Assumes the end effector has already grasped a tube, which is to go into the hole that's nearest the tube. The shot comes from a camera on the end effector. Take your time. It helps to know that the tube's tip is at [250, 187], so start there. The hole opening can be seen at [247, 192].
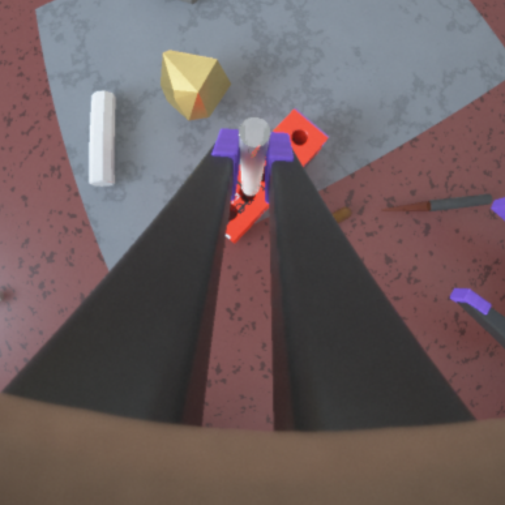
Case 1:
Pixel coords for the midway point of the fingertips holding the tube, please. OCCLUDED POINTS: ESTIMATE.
[253, 151]
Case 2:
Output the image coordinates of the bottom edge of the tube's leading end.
[250, 194]
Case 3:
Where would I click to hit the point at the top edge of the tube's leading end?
[251, 179]
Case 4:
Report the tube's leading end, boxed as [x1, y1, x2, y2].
[243, 179, 258, 194]
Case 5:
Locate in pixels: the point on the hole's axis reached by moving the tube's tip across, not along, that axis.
[247, 181]
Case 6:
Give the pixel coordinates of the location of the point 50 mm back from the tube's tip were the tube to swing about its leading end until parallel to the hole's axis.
[252, 165]
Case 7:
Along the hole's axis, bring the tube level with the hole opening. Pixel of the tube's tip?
[250, 197]
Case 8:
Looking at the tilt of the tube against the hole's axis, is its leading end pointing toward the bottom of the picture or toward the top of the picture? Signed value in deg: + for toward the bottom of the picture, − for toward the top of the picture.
0
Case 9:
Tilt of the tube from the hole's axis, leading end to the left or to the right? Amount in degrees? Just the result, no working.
0°
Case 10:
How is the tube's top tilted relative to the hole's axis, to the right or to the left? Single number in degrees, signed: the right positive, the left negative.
0
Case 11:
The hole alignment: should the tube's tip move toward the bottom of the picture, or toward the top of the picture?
Up
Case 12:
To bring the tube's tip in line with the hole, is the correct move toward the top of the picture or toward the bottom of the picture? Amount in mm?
Up, 3.1 mm
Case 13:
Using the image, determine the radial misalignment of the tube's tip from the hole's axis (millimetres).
3.6 mm
